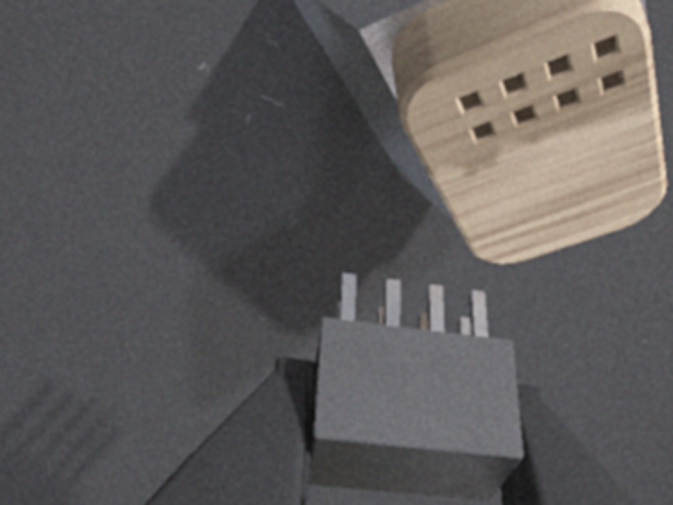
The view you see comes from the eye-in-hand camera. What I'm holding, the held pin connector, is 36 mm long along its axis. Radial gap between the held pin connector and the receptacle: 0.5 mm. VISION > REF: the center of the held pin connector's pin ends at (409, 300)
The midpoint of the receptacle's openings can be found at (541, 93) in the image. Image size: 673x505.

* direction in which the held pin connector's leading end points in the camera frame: [0.01, -0.86, 0.51]
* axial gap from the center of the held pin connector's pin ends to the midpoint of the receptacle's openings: 27 mm
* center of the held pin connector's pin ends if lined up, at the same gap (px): (573, 213)
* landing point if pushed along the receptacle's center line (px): (392, 188)
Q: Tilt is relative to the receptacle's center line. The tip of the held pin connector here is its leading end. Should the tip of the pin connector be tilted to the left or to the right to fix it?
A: The tip should be tilted to the left.
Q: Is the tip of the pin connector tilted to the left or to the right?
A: The tip is tilted to the right.
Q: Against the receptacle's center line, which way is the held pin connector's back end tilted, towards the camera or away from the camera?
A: towards
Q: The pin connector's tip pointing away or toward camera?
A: away
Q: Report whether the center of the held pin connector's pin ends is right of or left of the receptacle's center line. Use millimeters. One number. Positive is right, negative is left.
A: -31
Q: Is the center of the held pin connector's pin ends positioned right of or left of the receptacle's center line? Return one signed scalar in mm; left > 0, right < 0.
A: 31
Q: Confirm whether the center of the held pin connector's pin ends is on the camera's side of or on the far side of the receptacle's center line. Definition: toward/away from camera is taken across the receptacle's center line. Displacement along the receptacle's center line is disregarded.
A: far side
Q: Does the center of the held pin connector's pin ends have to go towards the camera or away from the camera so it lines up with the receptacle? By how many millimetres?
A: 15 mm towards
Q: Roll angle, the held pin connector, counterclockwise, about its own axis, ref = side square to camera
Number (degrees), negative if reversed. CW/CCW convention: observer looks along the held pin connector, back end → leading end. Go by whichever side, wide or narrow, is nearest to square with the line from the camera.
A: -12
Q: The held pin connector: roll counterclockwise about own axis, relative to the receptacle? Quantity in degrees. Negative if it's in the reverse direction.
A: -34
